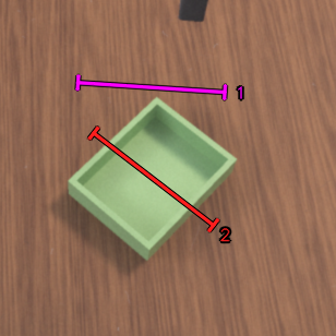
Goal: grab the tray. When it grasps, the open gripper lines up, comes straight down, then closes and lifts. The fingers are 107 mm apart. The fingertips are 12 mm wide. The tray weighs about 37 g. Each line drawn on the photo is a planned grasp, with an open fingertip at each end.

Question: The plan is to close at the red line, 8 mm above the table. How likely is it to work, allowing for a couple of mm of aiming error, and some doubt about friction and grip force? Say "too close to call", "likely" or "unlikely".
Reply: likely
